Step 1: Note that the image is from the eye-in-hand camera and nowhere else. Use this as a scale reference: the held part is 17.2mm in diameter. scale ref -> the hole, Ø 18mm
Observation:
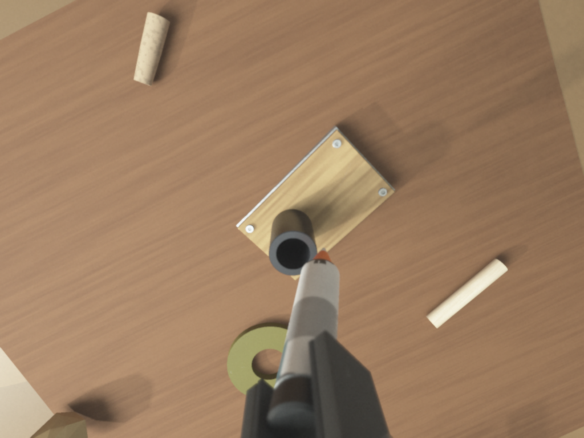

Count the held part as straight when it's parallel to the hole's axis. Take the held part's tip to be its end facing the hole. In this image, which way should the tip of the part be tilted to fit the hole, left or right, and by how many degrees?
Left, 9 degrees
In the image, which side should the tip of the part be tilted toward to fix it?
Left
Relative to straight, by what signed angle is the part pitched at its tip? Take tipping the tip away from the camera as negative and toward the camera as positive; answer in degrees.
+3°
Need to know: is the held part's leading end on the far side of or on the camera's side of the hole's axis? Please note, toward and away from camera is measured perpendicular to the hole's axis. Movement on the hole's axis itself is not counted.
camera's side
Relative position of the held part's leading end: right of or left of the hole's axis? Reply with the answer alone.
right
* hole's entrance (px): (293, 254)
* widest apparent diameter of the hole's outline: 34 px
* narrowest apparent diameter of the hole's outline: 31 px
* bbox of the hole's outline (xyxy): [276, 238, 310, 269]
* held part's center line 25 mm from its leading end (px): (320, 273)
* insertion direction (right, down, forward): [0.00, -0.31, 0.95]
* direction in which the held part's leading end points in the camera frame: [0.16, -0.37, 0.91]
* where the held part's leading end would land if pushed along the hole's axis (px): (323, 247)
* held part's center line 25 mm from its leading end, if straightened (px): (329, 270)
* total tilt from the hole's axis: 10 degrees
